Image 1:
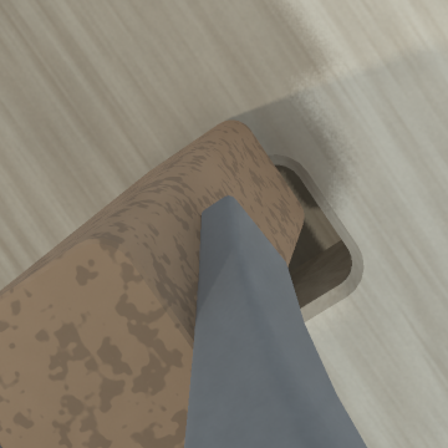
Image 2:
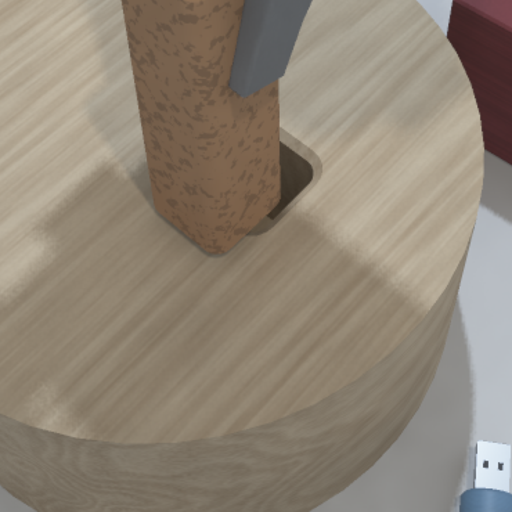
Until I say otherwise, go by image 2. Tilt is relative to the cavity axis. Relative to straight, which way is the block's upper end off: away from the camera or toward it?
Its upper end is off away from the camera.
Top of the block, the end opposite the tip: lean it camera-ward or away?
Camera-ward
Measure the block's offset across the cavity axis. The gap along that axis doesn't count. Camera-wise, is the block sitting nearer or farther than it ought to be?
nearer
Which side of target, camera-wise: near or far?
Near.
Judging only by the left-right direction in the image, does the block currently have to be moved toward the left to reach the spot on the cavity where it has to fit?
No
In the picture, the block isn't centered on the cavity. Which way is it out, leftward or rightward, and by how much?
Leftward, 7.5 mm
